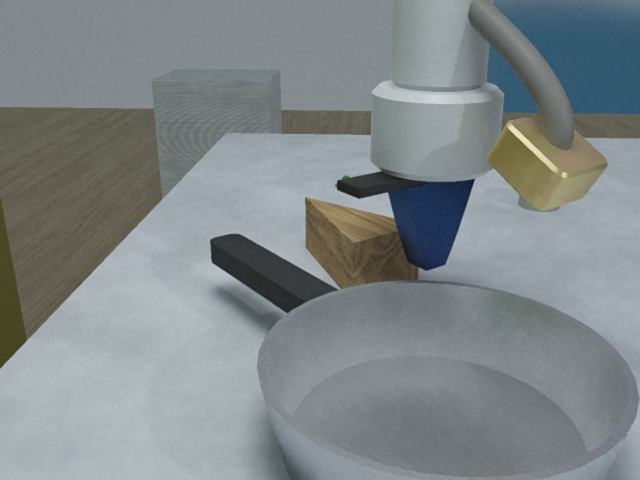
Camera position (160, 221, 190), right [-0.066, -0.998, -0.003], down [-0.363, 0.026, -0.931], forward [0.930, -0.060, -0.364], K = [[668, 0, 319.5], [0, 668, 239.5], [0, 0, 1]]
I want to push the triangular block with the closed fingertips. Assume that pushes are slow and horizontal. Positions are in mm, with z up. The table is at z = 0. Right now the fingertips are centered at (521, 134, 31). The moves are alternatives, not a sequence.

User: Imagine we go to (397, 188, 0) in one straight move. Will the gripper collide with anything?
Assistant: Yes.

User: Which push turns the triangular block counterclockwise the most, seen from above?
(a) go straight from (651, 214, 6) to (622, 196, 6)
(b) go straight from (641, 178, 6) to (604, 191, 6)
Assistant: (b)

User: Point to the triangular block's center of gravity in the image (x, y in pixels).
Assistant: (357, 248)

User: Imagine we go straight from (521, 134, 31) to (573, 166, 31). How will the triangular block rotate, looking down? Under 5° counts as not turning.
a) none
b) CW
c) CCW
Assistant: a

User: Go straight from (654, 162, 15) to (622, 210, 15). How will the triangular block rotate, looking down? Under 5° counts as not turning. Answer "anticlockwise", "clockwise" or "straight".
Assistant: anticlockwise

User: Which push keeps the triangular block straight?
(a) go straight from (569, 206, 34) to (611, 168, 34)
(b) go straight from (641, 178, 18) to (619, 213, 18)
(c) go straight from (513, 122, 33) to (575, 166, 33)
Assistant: (c)
